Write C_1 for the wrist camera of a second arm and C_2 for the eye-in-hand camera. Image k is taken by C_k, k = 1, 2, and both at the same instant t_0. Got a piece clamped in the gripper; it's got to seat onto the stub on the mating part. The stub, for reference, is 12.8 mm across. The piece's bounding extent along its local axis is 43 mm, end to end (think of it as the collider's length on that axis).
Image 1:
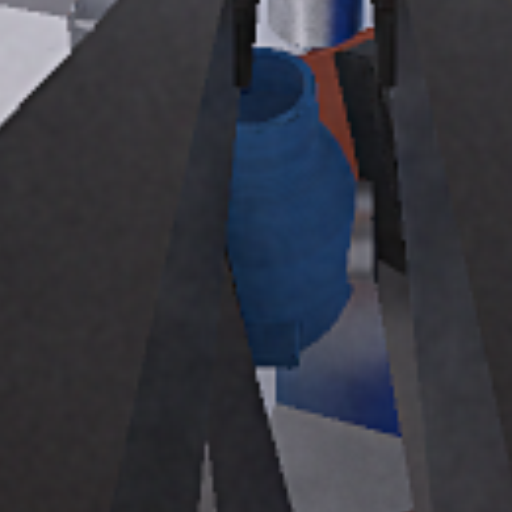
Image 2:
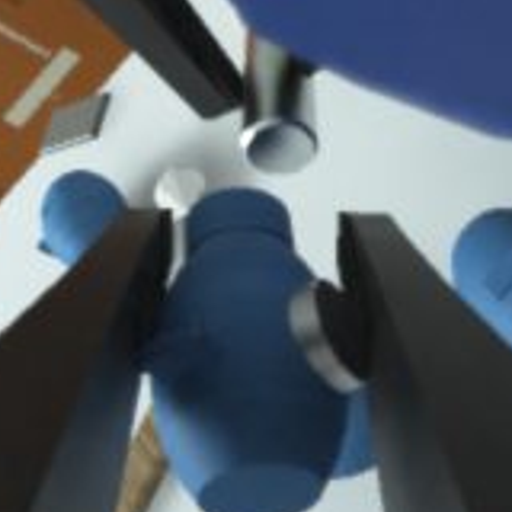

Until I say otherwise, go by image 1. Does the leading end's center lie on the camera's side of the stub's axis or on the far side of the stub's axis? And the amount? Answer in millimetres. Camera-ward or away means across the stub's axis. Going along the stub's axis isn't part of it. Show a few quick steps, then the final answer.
Image 1: leading end at (254, 87), stub at (316, 23)
Image 2: leading end at (237, 223), stub at (279, 150)
Let g be the gap along the axis, d the offset away from image 1's camera, and s the offset to the right in image 1
s ≈ -8.5 mm
In image 1 it looks 8.4 mm out along the axis: 0.82 g - 0.58 d - 0.02 s = 8.4
In image 2 it looks 11.4 mm out along the axis: 0.68 g + 0.65 d - 0.34 s = 11.4
Solving: g = 11.1 mm, d = 1.5 mm
So: far side, 1.5 mm

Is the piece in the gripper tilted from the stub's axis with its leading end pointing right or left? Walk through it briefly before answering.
Leading end at (254, 87)
30 mm back along its center line: (275, 247)
If it were straight, that would be at (260, 256)
The difference has a component of 15.9 px right
At about 6.78 px/mm, that's 15.9 / 6.78 = 2.3 mm
Its back end leans asin(2.3 / 30) = 4° that way, so its leading end points left
So: left

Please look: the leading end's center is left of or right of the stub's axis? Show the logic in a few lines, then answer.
Leading end at (254, 87), stub at (316, 23)
Gap along the axis ≈ 11.2 mm
Pushed straight on, it lands at (252, 18)
Its miss has a component of 63.8 px left
Scale that way ≈ 7.5 px/mm
Offset = 63.8 / 7.5 = 8.5 mm
So: left

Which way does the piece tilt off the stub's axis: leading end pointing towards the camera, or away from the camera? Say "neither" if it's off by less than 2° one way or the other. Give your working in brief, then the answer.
Leading end at (254, 87)
30 mm back along its center line: (275, 247)
If it were straight, that would be at (260, 256)
The difference has a component of 8.1 px away from the camera
At about 5.46 px/mm, that's 8.1 / 5.46 = 1.5 mm
Its back end leans asin(1.5 / 30) = 3° that way, so its leading end points towards the camera
So: towards

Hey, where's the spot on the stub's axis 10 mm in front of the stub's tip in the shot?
(316, 85)

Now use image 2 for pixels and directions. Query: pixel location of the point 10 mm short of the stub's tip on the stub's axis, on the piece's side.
(280, 194)

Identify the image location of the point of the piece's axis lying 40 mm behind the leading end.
(258, 471)

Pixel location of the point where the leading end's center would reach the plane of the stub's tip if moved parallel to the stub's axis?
(239, 174)
